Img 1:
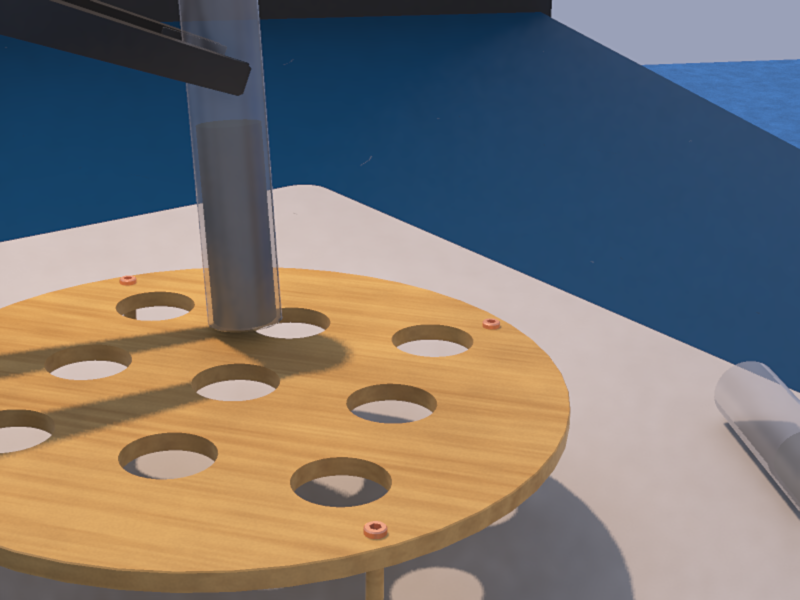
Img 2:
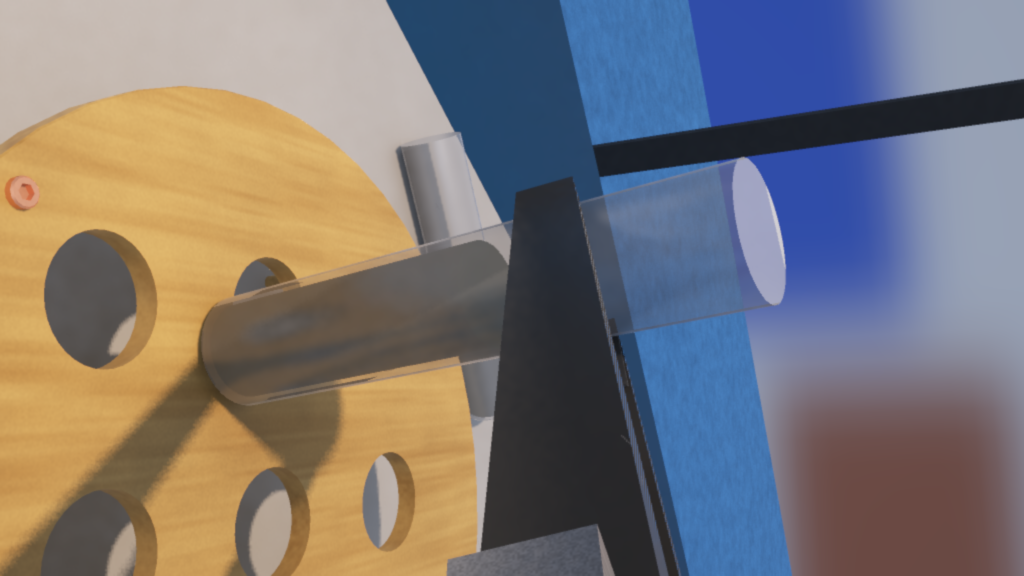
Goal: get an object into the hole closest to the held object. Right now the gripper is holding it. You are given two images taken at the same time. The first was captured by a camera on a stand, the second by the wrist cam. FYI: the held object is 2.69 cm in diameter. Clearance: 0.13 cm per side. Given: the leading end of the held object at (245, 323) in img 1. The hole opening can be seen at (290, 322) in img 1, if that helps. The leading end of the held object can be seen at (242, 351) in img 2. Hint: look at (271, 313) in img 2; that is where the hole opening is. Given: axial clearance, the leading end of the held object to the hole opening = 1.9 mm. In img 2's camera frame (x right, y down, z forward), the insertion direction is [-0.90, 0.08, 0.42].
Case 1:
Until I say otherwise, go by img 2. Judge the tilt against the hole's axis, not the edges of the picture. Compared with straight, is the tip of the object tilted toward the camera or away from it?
The tip is tilted 5° away from the camera.
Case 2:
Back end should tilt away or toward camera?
away
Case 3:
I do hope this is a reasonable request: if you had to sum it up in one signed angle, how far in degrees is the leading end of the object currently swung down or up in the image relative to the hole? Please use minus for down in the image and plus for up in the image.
-7°
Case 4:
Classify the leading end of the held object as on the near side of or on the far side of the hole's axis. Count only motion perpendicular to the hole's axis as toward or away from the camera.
near side
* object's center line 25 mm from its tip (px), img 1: (239, 255)
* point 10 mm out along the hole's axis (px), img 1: (290, 297)
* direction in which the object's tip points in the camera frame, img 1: [0.05, 0.97, 0.25]
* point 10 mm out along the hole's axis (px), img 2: (303, 310)
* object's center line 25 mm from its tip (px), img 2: (318, 333)
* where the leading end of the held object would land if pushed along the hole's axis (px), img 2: (235, 351)
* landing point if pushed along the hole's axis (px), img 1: (245, 328)
